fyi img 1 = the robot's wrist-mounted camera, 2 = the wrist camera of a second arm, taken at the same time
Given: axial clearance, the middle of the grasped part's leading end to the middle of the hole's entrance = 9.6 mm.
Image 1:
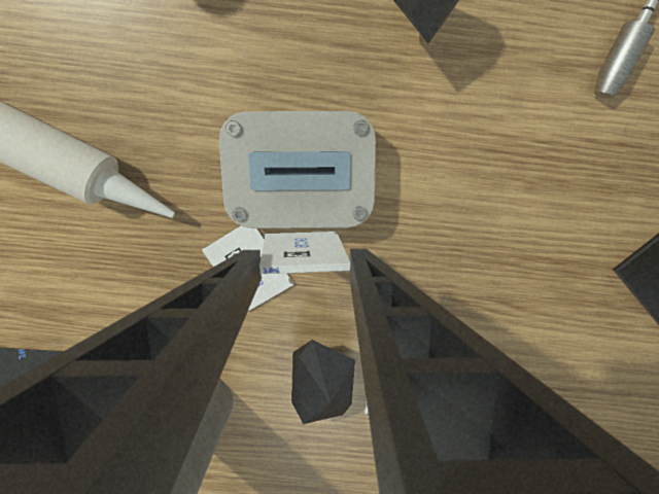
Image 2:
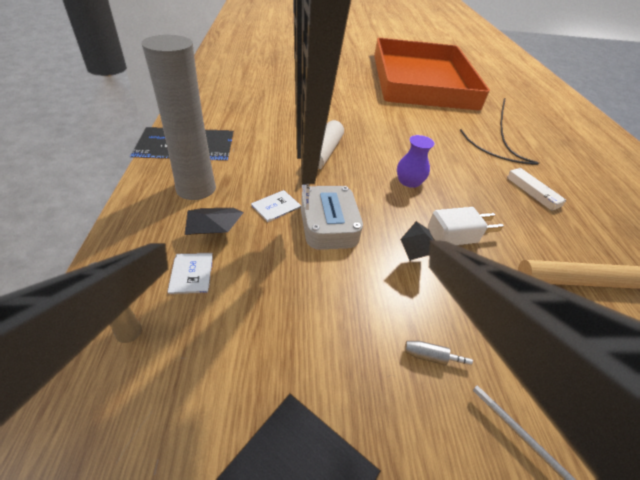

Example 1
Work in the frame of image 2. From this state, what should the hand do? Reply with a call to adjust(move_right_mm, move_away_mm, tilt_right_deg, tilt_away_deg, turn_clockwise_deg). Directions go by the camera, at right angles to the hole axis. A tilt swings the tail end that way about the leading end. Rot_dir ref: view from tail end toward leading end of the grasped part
adjust(20.2, 4.9, 2, 6, 0)
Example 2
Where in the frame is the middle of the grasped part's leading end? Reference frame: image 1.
[301, 235]
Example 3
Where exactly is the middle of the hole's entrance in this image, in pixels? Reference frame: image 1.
[299, 171]
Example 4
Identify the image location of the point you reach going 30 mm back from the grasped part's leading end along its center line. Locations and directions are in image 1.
[305, 266]
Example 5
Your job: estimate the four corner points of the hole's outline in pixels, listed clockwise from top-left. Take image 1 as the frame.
[264, 167], [335, 166], [335, 174], [264, 175]
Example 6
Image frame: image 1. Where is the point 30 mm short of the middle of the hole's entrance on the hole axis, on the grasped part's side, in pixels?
[292, 179]
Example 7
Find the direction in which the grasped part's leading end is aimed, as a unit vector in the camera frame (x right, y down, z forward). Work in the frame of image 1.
[-0.10, -0.30, 0.95]
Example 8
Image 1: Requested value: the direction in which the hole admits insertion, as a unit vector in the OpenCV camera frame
[0.00, -0.26, 0.97]
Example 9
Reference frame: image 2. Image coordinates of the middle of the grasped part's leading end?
[305, 198]
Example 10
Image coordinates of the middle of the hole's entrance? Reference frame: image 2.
[332, 206]
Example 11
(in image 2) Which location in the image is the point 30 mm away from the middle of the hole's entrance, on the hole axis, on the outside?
[336, 173]
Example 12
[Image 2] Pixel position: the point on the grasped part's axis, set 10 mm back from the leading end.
[305, 187]
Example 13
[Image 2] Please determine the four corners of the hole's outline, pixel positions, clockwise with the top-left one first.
[327, 196], [331, 196], [336, 217], [333, 218]
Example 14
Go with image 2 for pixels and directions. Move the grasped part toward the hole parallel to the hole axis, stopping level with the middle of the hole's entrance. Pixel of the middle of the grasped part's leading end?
[304, 208]
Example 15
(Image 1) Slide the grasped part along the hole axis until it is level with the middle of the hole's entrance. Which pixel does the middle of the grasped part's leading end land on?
[302, 229]
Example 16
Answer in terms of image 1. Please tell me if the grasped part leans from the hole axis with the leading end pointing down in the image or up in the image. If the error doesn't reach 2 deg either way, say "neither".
Up
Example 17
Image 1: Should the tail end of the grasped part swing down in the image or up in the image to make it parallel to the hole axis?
Up
